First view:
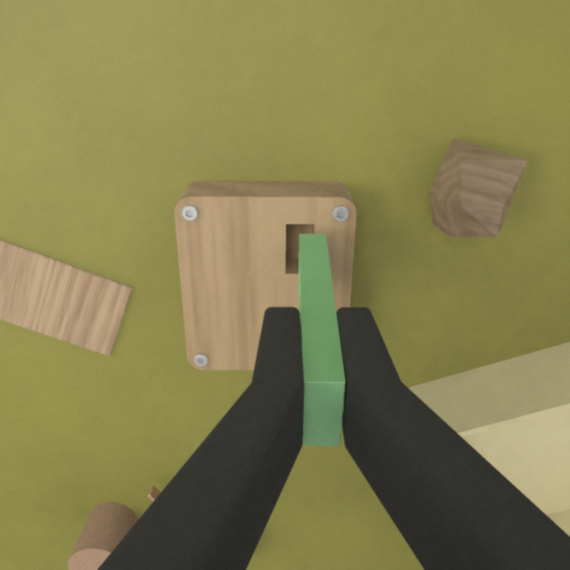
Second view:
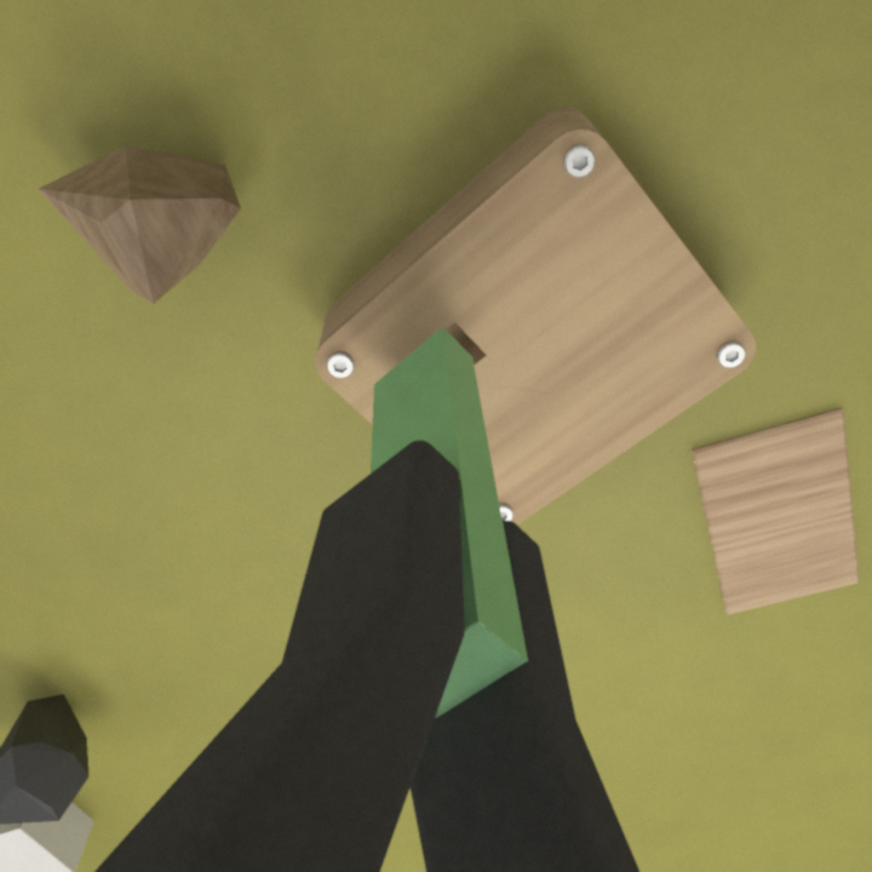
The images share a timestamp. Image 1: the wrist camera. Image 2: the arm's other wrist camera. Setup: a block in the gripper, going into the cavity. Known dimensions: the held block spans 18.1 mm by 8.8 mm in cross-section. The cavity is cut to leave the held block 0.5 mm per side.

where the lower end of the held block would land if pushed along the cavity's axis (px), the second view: [423, 354]
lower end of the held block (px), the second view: [422, 370]
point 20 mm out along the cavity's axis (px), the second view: [436, 417]
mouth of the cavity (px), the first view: [299, 249]
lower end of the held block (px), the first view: [311, 258]
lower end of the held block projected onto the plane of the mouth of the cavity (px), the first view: [310, 250]
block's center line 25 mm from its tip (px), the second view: [427, 437]
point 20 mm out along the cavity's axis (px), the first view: [301, 274]
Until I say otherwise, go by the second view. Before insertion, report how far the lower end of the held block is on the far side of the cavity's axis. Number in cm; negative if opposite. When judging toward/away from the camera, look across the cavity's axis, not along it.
-0.31
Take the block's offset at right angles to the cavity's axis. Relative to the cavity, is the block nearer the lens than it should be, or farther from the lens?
Nearer
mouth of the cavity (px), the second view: [435, 367]
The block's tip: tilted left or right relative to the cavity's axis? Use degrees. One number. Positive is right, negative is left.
-2
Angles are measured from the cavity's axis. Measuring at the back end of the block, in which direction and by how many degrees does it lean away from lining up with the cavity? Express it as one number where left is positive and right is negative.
-2°
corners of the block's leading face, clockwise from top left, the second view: [374, 383], [442, 326], [472, 356], [404, 411]
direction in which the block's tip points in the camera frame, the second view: [-0.04, -0.53, 0.85]
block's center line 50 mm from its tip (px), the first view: [317, 340]
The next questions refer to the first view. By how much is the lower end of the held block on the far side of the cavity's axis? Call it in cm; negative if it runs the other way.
+0.05
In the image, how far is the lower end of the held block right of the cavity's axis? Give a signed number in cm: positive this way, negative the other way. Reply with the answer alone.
+0.40
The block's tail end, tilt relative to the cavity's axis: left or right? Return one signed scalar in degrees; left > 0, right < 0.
+1
